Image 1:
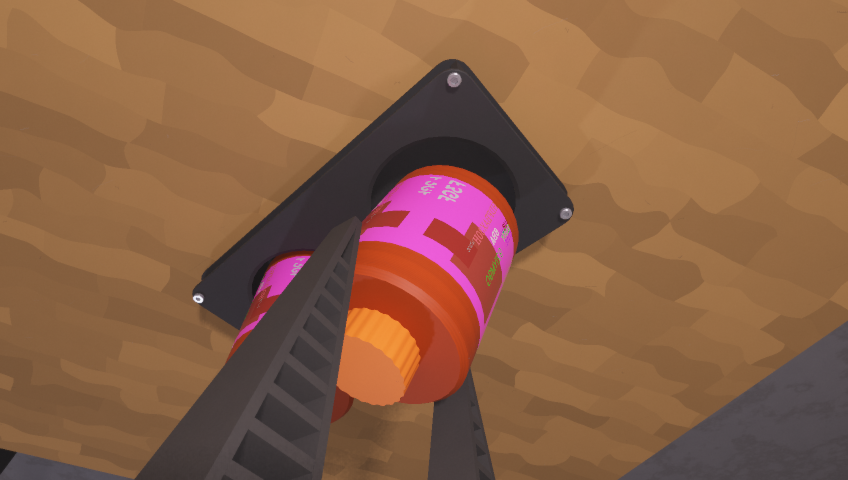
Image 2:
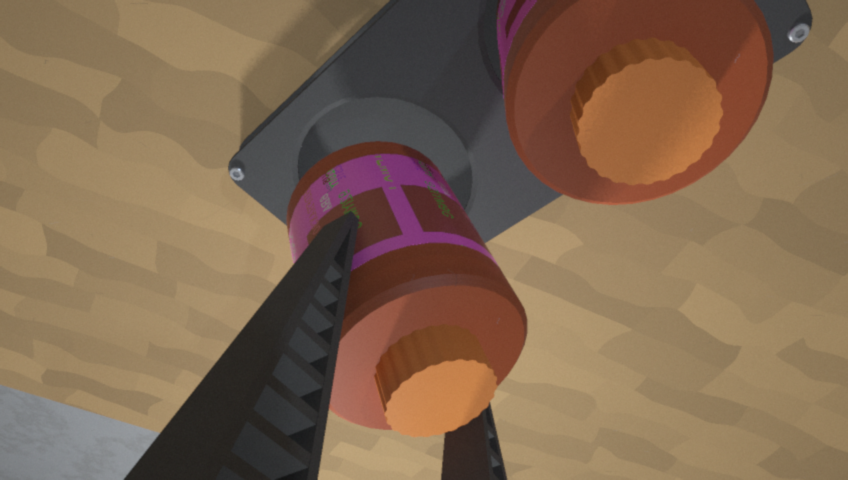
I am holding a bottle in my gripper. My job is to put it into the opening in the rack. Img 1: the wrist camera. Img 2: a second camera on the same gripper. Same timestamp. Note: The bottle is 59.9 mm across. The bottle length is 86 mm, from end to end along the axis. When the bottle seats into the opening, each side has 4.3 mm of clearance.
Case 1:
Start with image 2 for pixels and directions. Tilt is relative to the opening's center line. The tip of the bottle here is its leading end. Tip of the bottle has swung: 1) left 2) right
1
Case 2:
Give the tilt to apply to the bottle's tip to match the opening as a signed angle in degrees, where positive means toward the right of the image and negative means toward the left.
+20°
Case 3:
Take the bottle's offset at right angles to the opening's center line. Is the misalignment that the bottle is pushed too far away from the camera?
Yes
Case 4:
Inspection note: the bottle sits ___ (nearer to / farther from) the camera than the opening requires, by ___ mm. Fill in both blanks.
Farther from, 3.0 mm
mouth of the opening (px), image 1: (442, 208)
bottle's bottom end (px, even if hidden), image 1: (451, 226)
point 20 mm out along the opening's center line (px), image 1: (443, 232)
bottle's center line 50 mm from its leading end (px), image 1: (406, 297)
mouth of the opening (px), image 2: (384, 181)
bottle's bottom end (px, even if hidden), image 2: (369, 212)
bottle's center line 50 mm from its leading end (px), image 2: (405, 304)
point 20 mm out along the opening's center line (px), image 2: (377, 210)
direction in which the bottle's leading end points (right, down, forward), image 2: [-0.29, -0.59, 0.75]
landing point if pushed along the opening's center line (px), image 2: (376, 185)
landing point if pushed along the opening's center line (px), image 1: (450, 204)
